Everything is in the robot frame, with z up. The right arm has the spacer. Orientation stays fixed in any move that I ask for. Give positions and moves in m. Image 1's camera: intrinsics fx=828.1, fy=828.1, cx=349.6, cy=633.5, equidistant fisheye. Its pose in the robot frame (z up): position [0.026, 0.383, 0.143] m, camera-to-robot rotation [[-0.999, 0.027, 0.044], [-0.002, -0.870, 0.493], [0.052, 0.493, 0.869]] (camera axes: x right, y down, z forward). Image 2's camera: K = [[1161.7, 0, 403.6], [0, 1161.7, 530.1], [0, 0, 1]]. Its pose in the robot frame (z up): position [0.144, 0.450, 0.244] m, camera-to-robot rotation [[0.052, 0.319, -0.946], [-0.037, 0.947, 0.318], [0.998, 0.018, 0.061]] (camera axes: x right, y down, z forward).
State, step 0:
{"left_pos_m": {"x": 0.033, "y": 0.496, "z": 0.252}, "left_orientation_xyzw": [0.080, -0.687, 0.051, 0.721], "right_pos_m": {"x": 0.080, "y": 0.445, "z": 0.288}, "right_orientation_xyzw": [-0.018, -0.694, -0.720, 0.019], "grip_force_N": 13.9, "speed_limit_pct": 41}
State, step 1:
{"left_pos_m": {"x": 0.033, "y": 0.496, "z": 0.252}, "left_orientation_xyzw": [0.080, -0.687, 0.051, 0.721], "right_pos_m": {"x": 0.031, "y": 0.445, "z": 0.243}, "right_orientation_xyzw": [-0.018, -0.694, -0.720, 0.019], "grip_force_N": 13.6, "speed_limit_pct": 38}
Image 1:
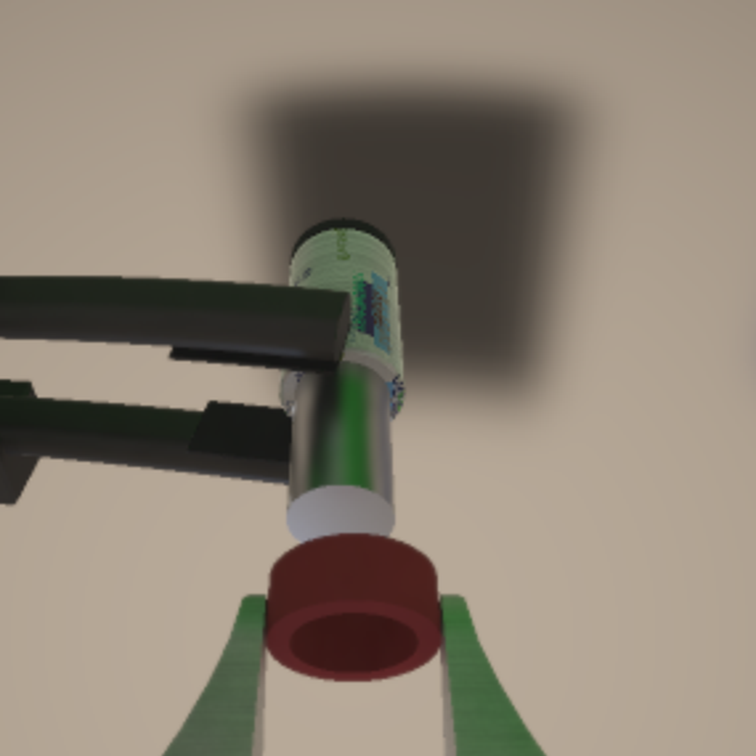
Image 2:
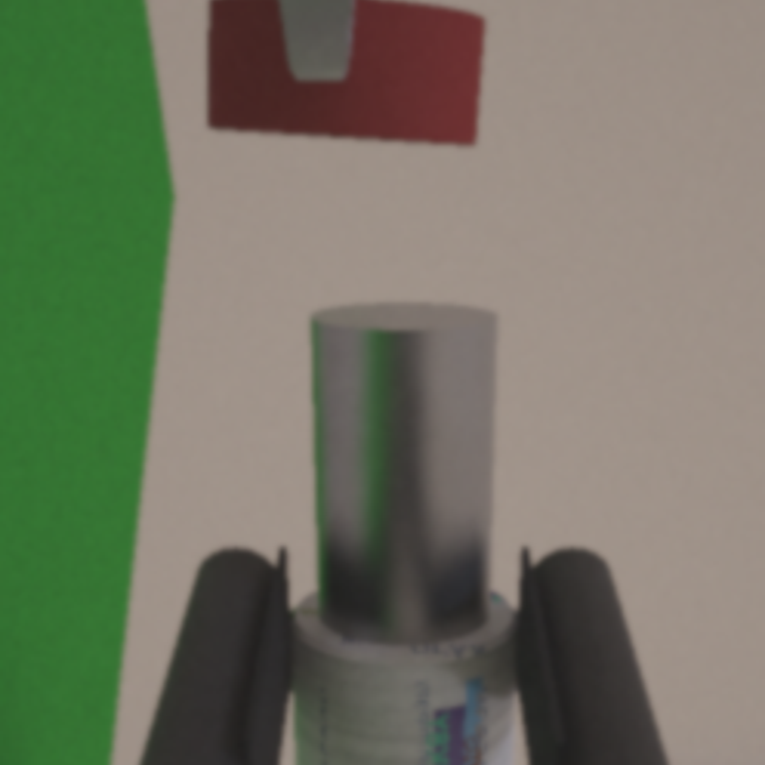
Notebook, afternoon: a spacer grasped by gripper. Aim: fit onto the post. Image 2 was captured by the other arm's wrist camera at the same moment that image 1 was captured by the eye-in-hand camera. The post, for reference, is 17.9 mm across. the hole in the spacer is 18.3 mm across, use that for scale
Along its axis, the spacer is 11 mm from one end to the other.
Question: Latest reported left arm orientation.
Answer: [0.080, -0.687, 0.051, 0.721]
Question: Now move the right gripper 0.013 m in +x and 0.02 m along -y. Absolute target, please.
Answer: {"x": 0.044, "y": 0.425, "z": 0.243}
